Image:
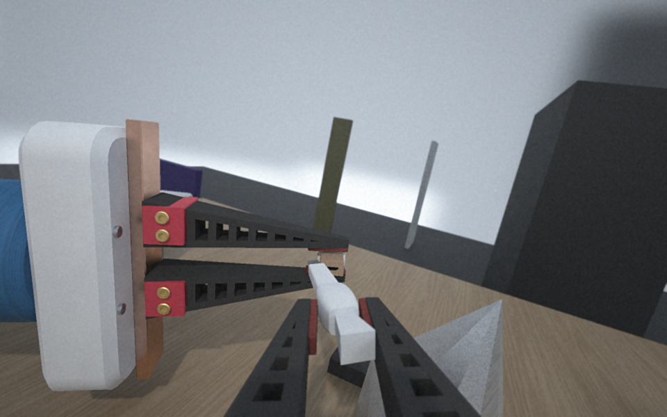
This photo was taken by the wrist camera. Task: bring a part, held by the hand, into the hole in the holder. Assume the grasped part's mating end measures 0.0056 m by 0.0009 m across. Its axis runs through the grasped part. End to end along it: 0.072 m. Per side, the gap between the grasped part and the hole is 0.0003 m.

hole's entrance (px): [331, 268]
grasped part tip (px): [312, 260]
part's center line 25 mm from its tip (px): [322, 279]
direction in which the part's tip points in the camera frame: [-0.23, -0.14, 0.96]
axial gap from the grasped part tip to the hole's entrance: 1.7 mm
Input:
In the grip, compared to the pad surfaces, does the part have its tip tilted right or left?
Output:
left
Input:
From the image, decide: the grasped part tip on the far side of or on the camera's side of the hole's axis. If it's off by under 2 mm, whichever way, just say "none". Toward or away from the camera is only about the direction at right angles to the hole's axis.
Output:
camera's side
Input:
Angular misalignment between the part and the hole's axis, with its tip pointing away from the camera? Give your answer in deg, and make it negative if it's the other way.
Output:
4
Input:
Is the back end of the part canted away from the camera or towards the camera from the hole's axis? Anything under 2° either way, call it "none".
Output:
towards
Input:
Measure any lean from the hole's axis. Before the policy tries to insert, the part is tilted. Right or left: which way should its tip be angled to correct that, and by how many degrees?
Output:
Right, 11 degrees
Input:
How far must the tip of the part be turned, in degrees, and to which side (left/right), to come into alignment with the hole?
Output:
11 degrees, right
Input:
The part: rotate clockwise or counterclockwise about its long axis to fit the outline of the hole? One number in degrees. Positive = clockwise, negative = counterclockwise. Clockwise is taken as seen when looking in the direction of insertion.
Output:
6
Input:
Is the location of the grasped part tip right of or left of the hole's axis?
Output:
left
